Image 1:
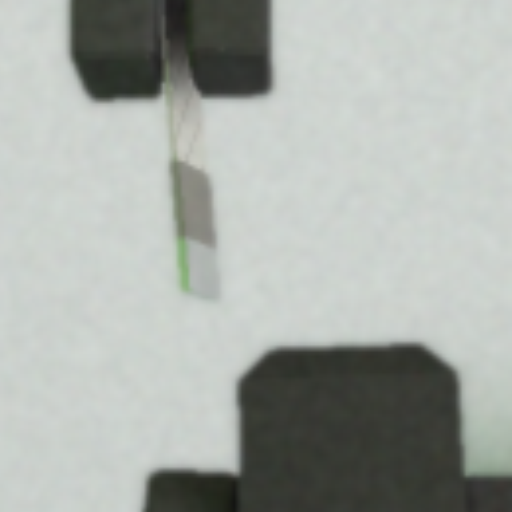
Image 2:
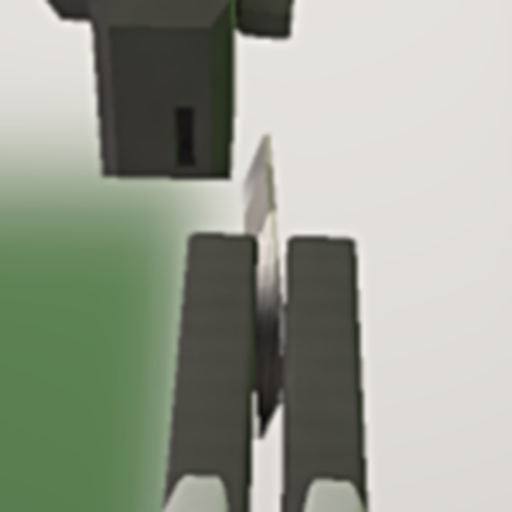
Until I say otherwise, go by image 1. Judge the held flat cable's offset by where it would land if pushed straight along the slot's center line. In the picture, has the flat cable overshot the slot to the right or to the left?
It has overshot to the left.

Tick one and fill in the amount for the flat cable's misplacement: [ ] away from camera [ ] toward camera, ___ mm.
Toward camera, 3 mm

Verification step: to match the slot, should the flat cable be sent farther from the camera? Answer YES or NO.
YES

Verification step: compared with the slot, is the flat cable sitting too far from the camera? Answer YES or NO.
NO

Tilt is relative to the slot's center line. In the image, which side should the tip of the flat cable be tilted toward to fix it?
Left
